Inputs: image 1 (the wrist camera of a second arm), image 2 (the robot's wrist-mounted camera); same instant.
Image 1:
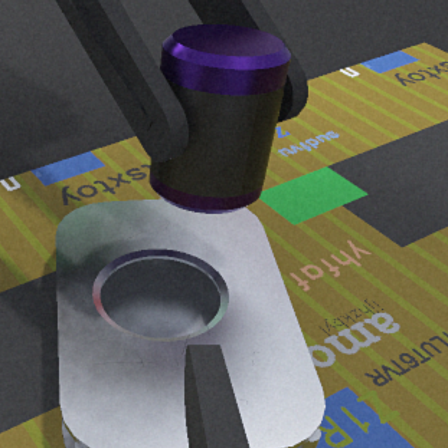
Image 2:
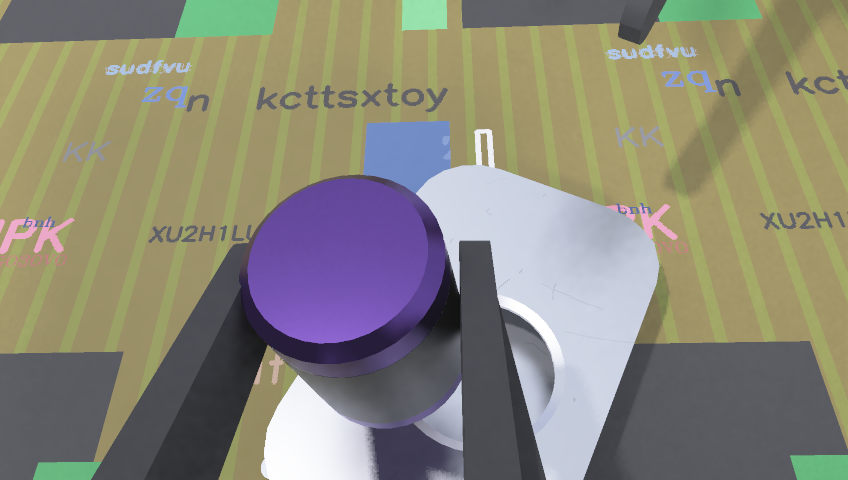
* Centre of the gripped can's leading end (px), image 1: (204, 190)
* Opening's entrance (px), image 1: (160, 292)
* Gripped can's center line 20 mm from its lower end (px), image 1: (216, 113)
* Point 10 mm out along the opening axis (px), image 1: (162, 263)
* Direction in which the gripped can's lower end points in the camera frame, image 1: [-0.04, 0.77, 0.64]
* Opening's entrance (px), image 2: (478, 366)
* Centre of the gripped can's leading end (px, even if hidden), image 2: (391, 350)
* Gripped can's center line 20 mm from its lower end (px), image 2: (365, 306)
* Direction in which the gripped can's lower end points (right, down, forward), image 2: [0.16, 0.48, 0.86]
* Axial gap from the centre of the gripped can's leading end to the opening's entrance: 22.4 mm
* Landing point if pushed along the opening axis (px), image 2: (400, 397)
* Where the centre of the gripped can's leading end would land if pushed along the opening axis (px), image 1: (195, 258)

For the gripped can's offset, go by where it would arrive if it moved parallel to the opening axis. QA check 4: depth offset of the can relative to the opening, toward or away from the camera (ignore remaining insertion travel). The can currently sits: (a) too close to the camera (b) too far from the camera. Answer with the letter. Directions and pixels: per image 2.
a

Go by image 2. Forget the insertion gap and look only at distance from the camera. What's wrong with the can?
Too close to the camera.

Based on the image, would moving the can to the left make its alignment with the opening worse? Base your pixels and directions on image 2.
Yes

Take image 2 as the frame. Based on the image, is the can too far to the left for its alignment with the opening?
Yes

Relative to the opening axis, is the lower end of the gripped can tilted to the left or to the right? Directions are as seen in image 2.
Right

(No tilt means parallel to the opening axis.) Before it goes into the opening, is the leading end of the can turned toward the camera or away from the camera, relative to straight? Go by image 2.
away

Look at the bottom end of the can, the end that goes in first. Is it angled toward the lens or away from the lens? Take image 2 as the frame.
away
